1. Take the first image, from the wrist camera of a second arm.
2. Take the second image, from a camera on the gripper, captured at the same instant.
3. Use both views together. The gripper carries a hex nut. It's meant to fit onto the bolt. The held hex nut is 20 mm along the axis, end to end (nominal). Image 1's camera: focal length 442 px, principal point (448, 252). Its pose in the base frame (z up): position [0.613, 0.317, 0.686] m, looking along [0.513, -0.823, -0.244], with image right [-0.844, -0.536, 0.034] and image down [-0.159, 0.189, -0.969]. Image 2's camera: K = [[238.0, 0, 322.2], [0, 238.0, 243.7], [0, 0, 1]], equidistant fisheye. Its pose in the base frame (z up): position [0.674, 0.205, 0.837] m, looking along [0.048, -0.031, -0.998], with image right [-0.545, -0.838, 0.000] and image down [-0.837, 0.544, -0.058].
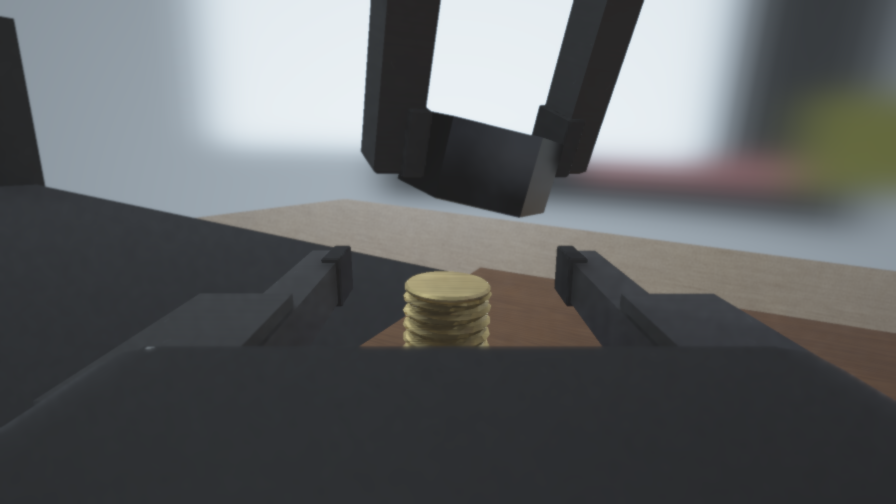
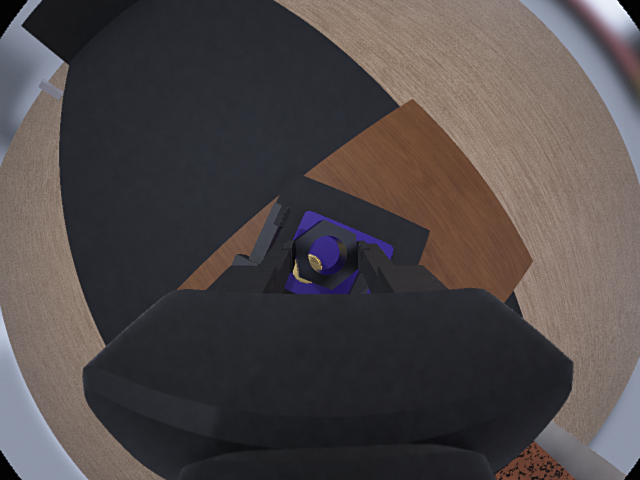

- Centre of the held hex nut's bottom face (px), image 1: (471, 196)
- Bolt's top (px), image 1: (447, 283)
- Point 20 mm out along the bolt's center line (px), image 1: (450, 209)
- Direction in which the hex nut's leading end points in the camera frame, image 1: [-0.23, 0.94, 0.26]
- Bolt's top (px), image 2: (306, 268)
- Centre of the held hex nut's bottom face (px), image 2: (322, 252)
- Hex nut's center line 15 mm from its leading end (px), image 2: (326, 254)
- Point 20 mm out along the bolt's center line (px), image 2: (304, 270)
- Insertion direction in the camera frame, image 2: [0.00, 0.06, 1.00]
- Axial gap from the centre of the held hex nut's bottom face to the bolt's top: 21.4 mm
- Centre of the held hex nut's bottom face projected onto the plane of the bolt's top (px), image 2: (322, 253)
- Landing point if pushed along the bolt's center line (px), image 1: (468, 266)
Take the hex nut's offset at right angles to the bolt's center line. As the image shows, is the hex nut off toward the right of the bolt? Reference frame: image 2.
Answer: Yes
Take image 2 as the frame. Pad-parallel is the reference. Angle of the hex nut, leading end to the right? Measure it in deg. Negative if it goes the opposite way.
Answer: -9.9
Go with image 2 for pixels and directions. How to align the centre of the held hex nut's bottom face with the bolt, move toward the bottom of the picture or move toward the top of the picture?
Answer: Down
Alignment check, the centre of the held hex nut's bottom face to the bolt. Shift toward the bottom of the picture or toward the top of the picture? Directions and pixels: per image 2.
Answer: Down
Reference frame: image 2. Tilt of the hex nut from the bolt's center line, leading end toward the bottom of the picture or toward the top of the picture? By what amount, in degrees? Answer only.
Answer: 6.1° up
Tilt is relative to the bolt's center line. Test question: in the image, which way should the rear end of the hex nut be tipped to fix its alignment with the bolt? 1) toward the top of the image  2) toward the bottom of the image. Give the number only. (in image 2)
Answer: 1
